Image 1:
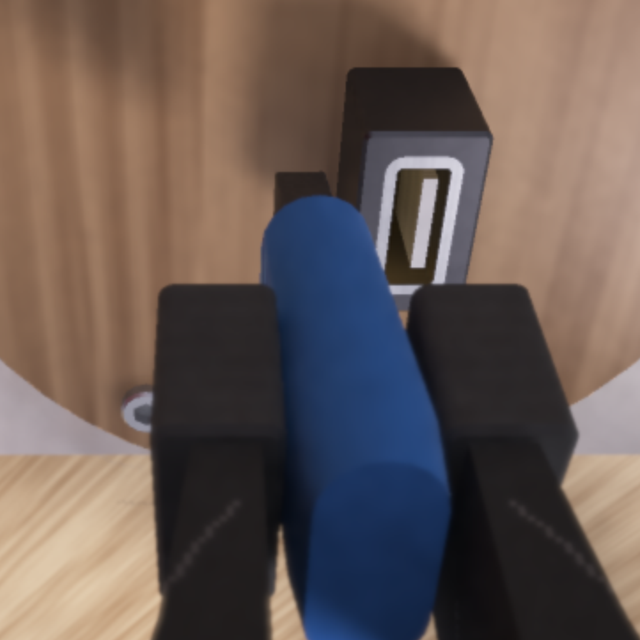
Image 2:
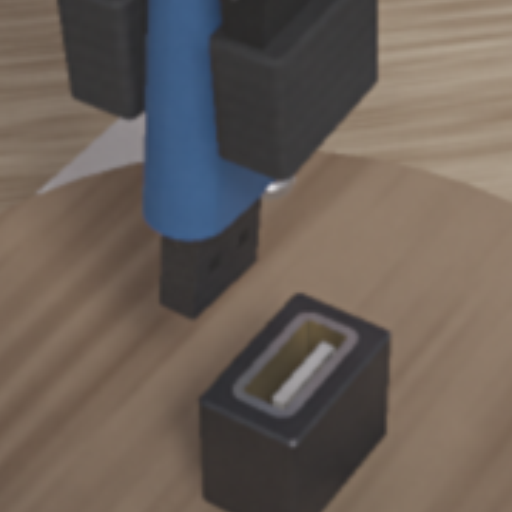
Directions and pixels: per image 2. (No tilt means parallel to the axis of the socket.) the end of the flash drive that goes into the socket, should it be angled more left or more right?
right

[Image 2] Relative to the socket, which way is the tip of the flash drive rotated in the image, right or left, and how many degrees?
Left, 4 degrees

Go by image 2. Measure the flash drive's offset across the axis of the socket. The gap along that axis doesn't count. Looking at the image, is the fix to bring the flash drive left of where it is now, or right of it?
The fix is to bring it right.

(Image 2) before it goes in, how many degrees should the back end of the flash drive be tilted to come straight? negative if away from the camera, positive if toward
+2°

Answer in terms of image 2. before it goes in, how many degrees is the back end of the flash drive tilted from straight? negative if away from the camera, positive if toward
-2°

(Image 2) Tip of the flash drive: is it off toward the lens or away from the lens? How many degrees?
Toward the lens, 2°

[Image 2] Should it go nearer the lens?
Yes

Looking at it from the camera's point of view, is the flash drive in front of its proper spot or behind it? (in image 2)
behind
